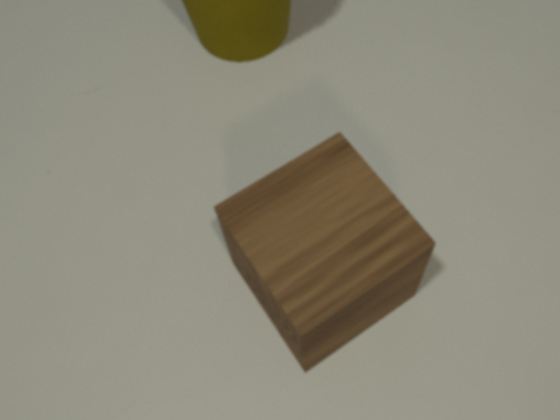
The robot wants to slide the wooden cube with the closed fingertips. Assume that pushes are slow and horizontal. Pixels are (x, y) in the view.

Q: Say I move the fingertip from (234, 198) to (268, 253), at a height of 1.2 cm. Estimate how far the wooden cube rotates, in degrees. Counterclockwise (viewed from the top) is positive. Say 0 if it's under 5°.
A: 19
